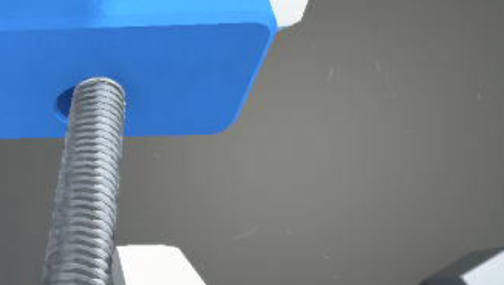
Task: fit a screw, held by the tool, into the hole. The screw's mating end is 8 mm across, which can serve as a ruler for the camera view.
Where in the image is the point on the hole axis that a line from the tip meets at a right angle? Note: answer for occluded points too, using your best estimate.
[85, 110]

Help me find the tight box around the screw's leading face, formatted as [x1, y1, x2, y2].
[73, 75, 125, 114]

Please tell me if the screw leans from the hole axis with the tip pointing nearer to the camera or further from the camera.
further

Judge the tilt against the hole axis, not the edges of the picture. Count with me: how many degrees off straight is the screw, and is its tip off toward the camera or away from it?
10 degrees, away from the camera.

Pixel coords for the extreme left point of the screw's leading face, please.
[73, 96]

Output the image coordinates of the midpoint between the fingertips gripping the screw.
[50, 256]

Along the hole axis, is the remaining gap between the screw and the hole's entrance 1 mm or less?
yes

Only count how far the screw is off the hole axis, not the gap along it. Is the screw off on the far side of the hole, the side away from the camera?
No

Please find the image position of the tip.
[99, 95]

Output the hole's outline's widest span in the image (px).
56 px

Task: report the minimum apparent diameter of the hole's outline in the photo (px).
35 px

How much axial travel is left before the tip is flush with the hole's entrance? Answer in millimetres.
0.9 mm

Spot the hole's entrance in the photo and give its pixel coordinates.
[84, 105]

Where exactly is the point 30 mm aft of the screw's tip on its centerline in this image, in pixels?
[78, 257]

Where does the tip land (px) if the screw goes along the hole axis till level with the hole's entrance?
[98, 91]

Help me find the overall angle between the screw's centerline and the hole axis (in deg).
14 degrees
